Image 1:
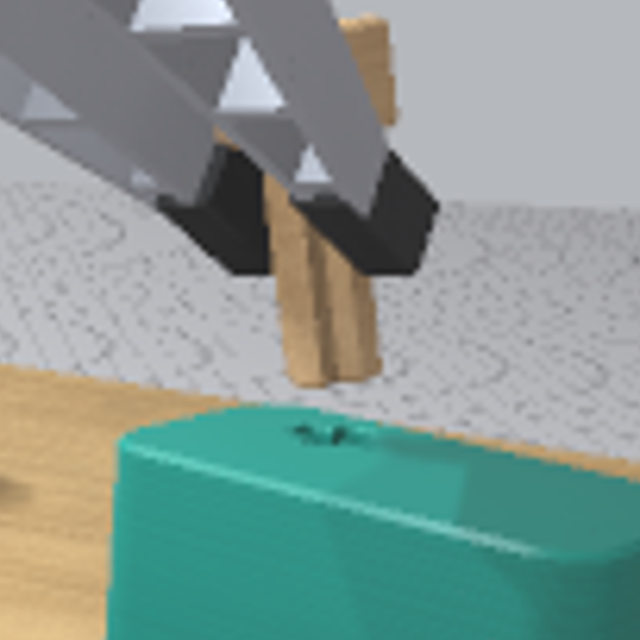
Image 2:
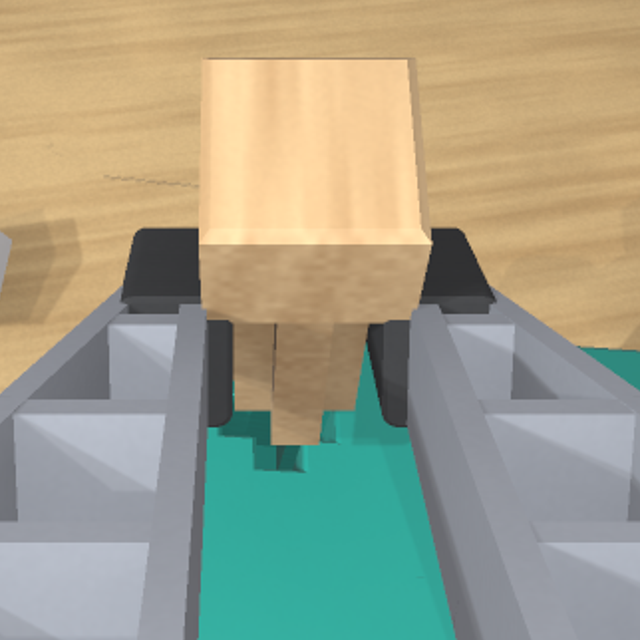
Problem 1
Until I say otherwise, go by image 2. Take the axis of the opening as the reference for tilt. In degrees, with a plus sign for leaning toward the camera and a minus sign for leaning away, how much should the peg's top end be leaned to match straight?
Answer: -9.6°
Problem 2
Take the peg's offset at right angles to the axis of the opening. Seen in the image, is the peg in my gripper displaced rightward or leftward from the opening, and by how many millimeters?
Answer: Rightward, 1 mm
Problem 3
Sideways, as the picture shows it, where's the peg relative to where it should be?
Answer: Too far right
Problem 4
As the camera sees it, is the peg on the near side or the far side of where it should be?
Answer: the near side
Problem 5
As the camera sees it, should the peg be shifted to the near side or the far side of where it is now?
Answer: the far side
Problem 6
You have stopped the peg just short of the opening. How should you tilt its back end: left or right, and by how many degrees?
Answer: Right, 5.3°
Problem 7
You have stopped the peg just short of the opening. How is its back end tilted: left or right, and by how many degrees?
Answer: Left, 5.3°
